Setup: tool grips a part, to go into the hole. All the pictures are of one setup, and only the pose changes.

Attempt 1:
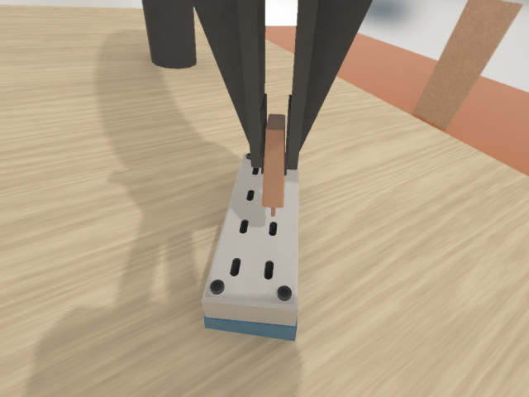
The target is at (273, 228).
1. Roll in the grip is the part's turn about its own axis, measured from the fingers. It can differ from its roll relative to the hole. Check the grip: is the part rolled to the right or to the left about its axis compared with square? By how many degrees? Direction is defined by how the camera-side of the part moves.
0 deg

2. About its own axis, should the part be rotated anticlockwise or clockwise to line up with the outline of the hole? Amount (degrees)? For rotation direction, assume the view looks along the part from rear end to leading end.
0 deg

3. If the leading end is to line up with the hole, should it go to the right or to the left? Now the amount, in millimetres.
0.0 mm

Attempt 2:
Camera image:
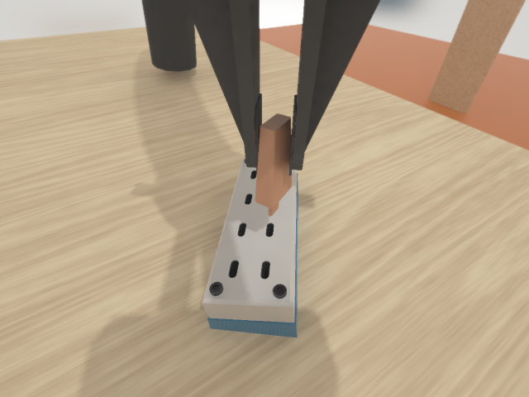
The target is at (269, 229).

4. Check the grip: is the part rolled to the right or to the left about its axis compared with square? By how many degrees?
Left, 27 deg

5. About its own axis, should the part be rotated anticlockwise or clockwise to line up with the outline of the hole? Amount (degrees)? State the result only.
Anticlockwise, 27 deg

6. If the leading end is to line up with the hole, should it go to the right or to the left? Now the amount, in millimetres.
Left, 2.9 mm

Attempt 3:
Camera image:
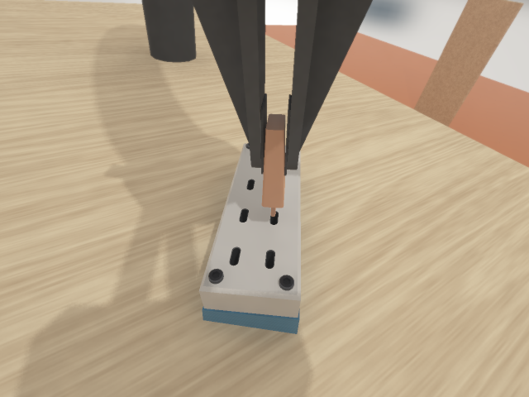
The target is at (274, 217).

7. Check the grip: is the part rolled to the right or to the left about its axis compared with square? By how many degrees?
0 deg

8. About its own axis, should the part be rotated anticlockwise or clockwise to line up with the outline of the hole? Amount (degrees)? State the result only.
0 deg

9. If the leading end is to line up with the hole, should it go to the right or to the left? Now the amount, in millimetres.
Right, 0.5 mm

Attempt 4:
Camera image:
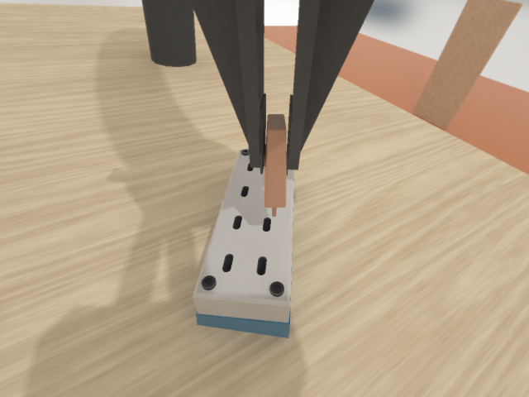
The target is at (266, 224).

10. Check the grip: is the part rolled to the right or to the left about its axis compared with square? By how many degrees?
Right, 6 deg

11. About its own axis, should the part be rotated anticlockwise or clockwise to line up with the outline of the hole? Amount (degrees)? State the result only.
Clockwise, 6 deg

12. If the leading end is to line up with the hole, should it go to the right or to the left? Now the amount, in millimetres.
Left, 3.2 mm

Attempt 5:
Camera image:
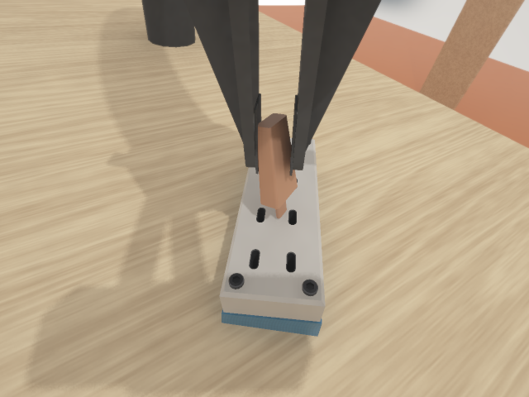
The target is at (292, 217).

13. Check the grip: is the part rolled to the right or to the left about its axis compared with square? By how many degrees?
Left, 27 deg

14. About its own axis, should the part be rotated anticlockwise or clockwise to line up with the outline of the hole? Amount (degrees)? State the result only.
Anticlockwise, 26 deg

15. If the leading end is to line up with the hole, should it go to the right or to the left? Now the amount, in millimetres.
Right, 5.1 mm

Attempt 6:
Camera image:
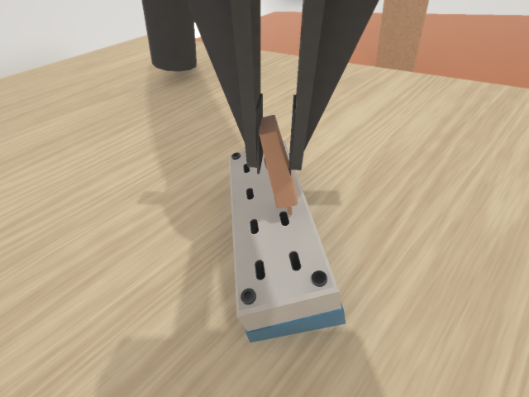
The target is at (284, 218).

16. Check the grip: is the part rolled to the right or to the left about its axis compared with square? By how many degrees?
Right, 7 deg

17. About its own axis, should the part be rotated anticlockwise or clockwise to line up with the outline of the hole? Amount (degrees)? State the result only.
Anticlockwise, 6 deg

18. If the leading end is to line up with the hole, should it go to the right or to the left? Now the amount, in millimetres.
Left, 3.7 mm

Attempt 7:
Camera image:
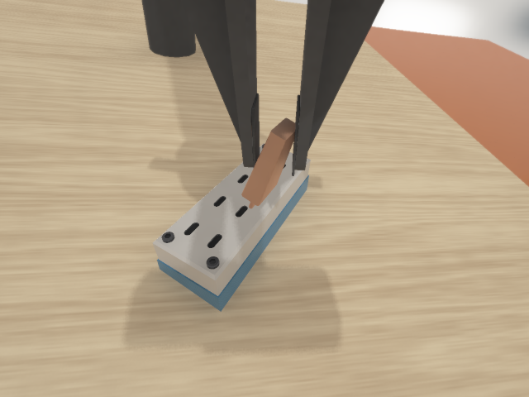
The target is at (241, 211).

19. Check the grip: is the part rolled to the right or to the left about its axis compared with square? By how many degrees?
Left, 25 deg

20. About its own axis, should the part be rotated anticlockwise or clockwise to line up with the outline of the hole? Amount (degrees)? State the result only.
Clockwise, 1 deg

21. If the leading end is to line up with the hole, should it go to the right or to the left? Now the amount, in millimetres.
Left, 6.1 mm

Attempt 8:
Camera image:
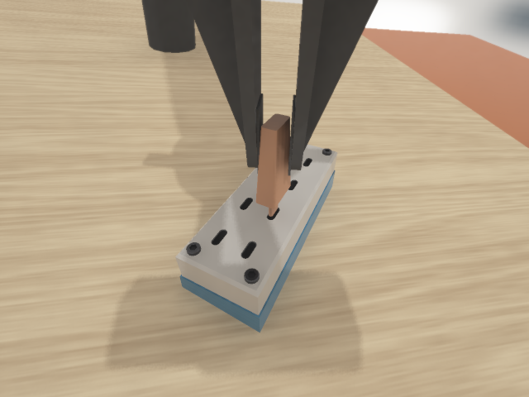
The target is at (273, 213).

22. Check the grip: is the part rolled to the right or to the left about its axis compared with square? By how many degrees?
Left, 21 deg

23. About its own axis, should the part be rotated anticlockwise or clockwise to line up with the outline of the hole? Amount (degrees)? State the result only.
0 deg

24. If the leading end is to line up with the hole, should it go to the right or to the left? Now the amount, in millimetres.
Right, 0.1 mm
